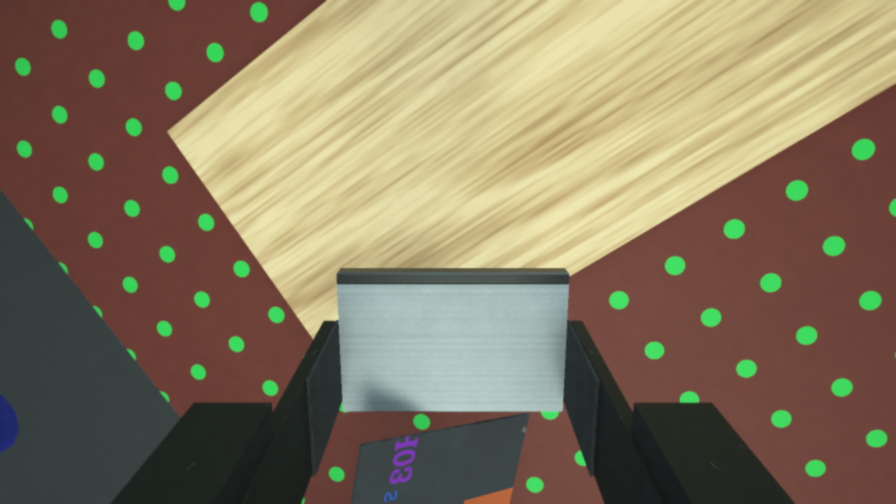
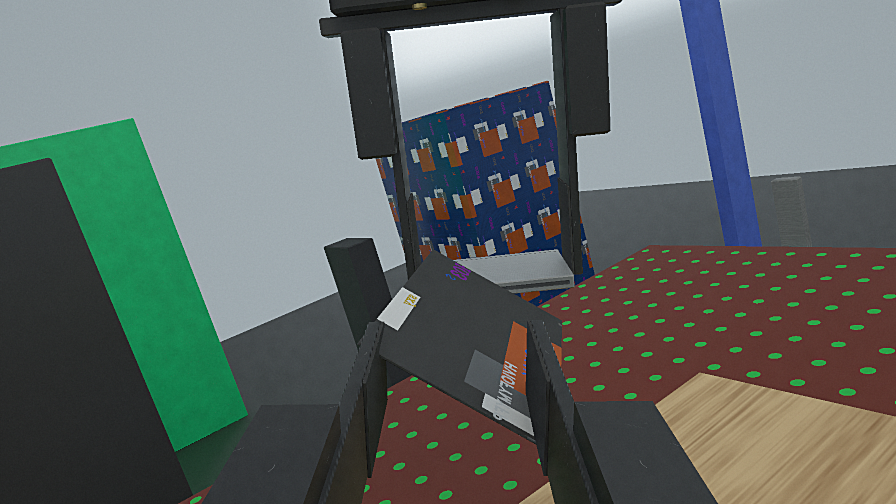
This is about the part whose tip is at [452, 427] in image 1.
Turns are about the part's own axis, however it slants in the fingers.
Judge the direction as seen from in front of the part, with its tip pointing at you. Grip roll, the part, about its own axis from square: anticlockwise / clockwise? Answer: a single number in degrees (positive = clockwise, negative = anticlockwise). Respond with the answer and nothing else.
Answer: -28.0
